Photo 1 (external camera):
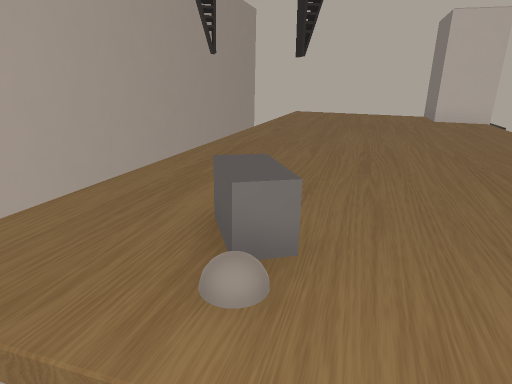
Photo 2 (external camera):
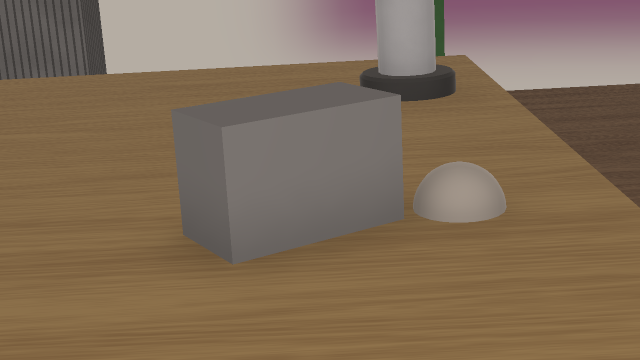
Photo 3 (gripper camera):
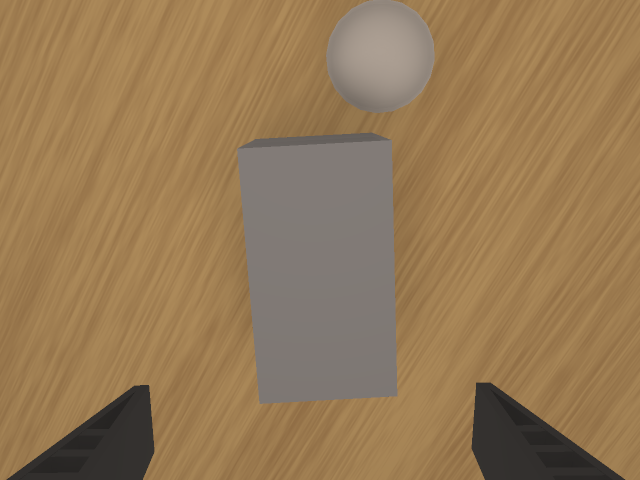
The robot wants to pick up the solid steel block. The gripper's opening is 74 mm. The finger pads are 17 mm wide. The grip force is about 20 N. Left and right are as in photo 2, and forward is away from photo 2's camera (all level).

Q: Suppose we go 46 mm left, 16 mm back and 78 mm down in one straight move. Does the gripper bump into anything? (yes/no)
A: no
